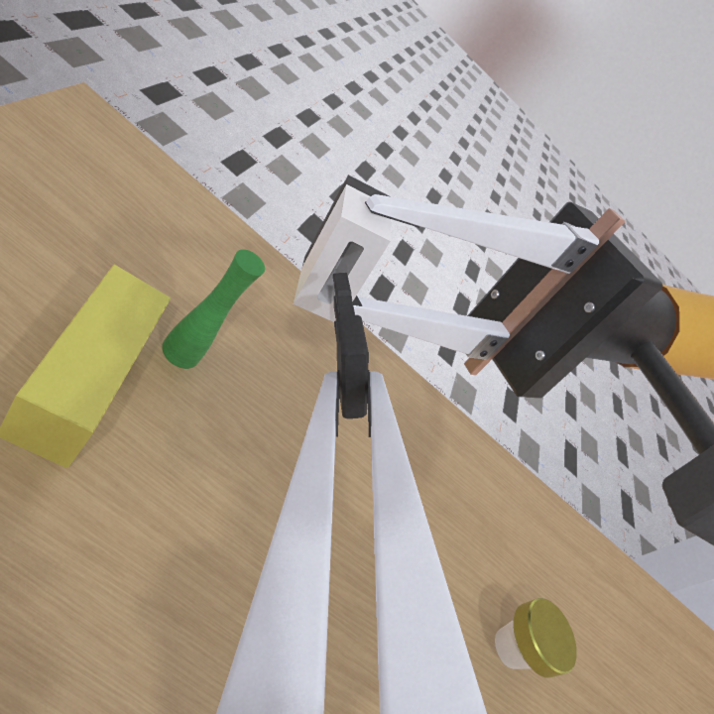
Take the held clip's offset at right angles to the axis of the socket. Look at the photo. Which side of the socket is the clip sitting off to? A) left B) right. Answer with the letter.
B

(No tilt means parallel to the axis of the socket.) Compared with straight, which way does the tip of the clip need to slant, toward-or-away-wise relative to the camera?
Away from the camera

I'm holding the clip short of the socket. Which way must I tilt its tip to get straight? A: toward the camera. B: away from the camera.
B

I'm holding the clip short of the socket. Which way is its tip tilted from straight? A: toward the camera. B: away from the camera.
A

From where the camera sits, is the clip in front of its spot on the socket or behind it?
behind

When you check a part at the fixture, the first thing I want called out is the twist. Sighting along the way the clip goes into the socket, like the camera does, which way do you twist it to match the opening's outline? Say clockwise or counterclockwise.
clockwise

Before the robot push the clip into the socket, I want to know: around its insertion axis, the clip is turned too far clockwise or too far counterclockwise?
Too far counterclockwise

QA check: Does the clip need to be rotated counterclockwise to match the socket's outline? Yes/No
No

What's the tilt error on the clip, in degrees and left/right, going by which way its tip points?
11° left

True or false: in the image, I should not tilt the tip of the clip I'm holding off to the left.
True

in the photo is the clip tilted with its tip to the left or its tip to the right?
left
